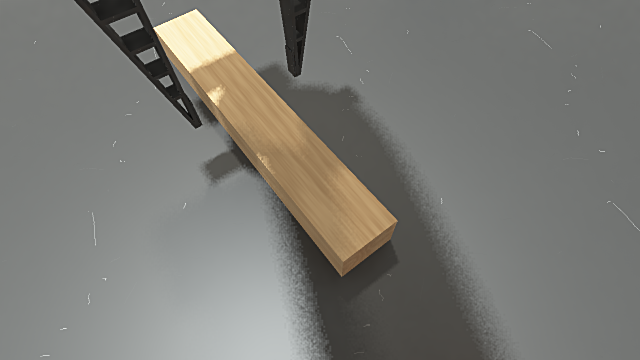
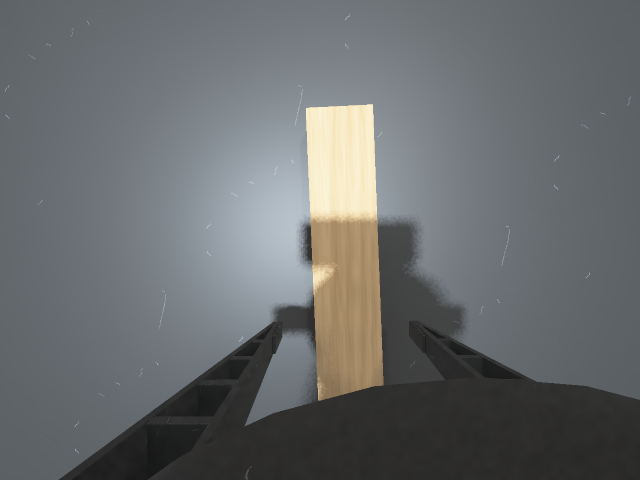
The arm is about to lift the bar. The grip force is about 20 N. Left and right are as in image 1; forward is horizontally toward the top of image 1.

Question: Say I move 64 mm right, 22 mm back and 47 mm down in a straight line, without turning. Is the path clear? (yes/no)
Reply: no
